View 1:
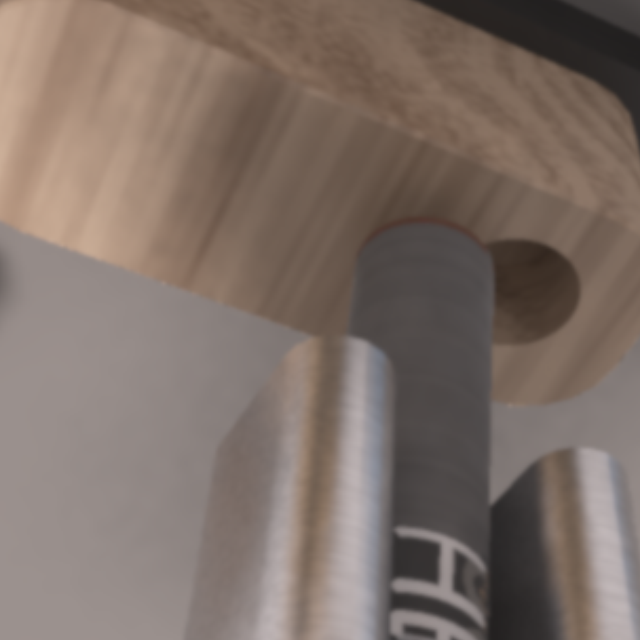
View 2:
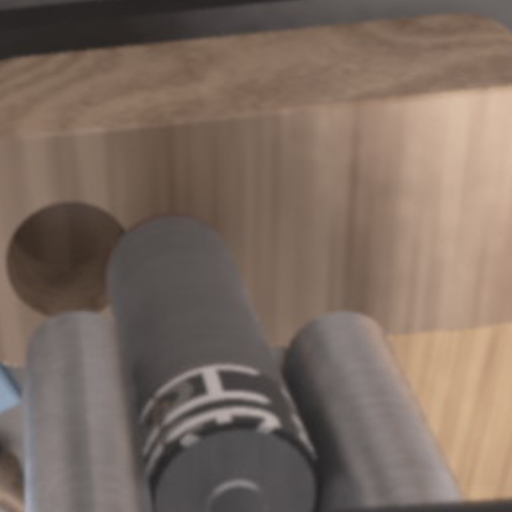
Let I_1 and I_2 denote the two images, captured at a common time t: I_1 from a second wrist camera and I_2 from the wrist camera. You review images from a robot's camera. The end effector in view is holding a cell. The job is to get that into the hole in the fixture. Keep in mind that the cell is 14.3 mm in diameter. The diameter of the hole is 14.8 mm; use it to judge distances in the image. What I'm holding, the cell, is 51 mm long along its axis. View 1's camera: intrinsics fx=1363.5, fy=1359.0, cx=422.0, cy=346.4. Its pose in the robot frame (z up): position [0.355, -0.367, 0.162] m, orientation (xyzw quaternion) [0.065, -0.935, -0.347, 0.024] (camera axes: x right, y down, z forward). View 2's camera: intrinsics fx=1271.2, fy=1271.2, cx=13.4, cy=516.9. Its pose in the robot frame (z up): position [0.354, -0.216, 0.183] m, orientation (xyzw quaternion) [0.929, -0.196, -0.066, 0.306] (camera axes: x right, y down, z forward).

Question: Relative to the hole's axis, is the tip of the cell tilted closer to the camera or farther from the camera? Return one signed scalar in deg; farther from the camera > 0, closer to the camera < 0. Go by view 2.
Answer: 4.3

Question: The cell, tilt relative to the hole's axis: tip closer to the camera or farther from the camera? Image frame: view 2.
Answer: Farther

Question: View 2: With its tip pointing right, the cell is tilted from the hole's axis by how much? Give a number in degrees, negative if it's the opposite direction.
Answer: -1.2
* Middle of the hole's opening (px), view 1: (512, 294)
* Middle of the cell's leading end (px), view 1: (424, 267)
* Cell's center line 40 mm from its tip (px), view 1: (402, 584)
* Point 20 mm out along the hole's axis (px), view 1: (522, 422)
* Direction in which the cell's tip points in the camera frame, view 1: [0.05, -0.70, 0.71]
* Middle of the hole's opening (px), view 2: (69, 262)
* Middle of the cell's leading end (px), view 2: (168, 272)
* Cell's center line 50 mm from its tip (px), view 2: (234, 501)
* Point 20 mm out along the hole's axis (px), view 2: (75, 346)
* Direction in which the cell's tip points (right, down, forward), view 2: [0.00, -0.53, 0.85]
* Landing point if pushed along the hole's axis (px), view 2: (166, 261)
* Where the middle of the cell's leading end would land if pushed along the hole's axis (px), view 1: (424, 251)

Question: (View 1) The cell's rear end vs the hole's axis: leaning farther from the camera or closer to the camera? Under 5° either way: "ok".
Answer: ok

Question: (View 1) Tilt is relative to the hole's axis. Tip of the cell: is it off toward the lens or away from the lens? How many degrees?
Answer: Toward the lens, 3.4°
